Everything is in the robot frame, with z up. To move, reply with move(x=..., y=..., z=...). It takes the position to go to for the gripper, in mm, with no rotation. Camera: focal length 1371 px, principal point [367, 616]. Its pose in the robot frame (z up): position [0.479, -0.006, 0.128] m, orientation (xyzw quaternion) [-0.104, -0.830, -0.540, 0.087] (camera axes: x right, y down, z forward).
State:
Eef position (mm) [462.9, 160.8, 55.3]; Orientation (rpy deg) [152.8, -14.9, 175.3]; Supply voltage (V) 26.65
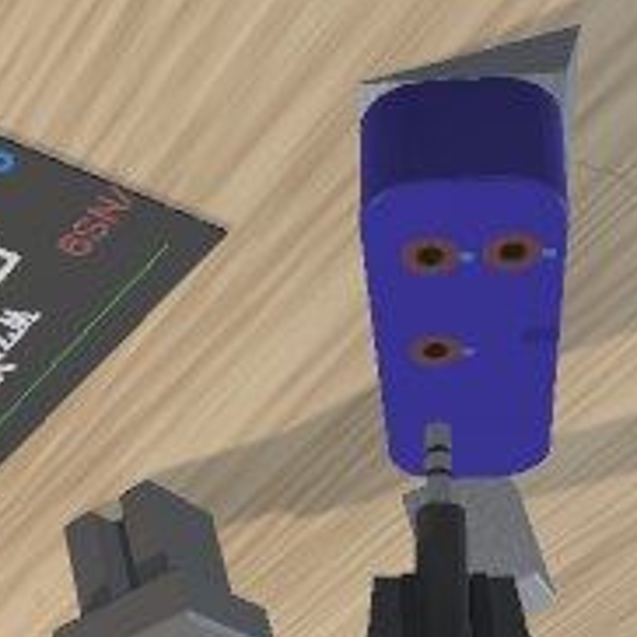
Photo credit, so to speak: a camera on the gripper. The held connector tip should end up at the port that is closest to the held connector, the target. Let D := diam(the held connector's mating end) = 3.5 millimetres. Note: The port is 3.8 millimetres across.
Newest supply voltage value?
26.65 V

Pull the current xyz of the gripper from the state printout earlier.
[462.9, 160.8, 55.3]
